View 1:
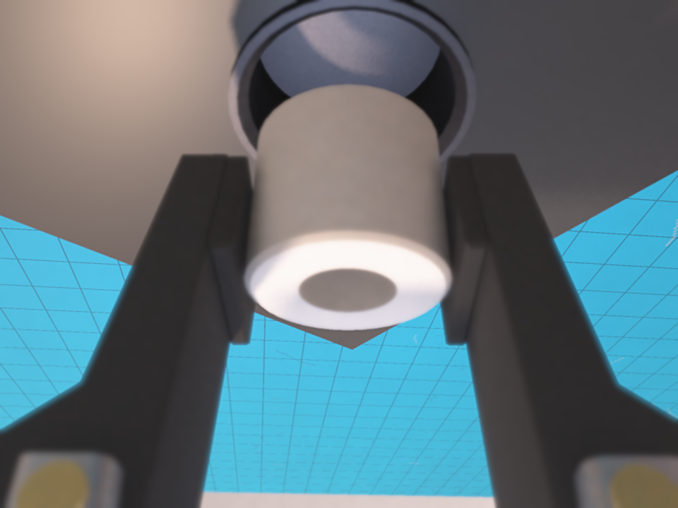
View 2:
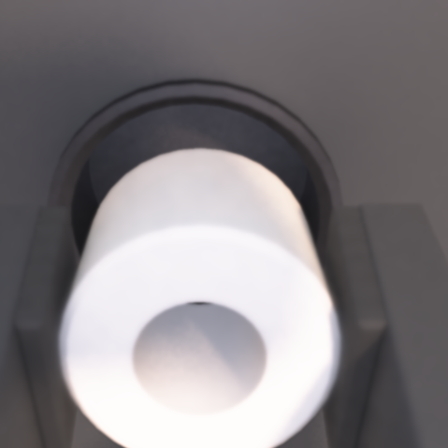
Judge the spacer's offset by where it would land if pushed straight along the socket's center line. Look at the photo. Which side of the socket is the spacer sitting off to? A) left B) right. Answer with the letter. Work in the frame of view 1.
A
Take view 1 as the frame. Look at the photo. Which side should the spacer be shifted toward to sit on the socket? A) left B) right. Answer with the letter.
B
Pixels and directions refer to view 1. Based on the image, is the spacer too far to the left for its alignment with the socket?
Yes
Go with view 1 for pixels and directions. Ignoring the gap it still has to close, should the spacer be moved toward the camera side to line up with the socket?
Yes
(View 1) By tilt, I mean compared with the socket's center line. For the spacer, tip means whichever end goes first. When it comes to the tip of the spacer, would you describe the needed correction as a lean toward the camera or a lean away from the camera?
Away
